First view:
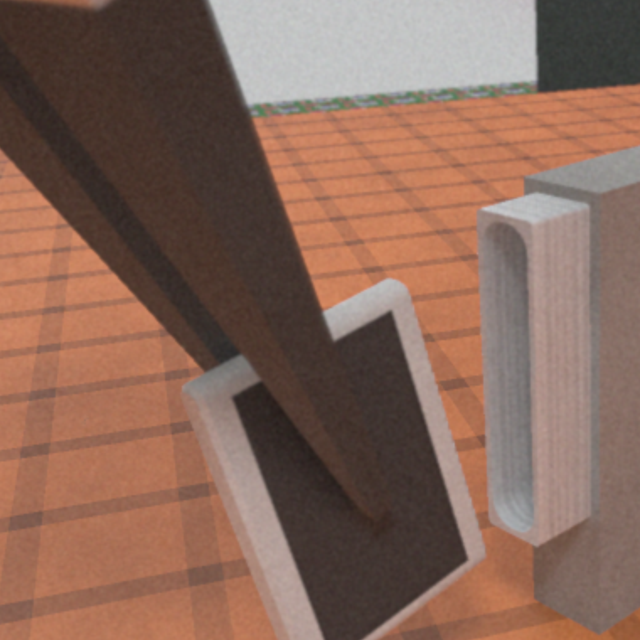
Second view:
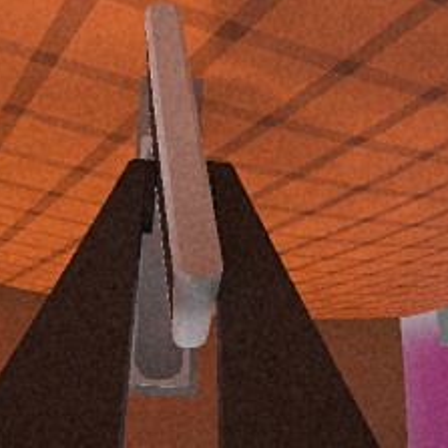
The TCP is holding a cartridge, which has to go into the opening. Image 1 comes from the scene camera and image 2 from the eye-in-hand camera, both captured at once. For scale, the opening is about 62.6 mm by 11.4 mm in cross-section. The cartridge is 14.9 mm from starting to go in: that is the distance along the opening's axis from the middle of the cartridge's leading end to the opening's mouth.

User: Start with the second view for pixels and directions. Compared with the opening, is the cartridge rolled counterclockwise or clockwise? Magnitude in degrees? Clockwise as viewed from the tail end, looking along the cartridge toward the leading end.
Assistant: 8° counterclockwise

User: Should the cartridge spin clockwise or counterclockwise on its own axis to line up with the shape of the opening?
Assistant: Clockwise

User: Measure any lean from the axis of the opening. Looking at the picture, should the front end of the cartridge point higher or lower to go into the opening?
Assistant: higher

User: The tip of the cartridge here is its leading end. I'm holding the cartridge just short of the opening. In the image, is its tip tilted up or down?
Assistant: Down

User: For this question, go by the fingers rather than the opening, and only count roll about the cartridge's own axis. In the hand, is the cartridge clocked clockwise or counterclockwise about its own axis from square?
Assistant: Counterclockwise

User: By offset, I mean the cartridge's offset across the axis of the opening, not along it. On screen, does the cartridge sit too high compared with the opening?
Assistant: Yes
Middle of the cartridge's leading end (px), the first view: [440, 424]
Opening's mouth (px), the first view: [509, 384]
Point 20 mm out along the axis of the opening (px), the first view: [427, 419]
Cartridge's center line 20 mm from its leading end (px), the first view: [355, 479]
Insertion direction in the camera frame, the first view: [0.71, -0.29, 0.64]
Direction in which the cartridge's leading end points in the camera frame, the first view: [0.69, -0.43, 0.58]
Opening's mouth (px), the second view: [163, 255]
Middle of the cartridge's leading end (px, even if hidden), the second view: [175, 225]
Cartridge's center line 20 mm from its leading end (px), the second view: [176, 182]
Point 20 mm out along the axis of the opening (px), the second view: [162, 234]
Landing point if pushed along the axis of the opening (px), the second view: [174, 241]
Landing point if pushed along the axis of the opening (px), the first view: [499, 398]

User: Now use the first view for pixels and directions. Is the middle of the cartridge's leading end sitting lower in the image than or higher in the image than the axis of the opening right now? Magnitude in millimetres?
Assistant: 2 mm lower

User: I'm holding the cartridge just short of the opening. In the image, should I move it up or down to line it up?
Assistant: up
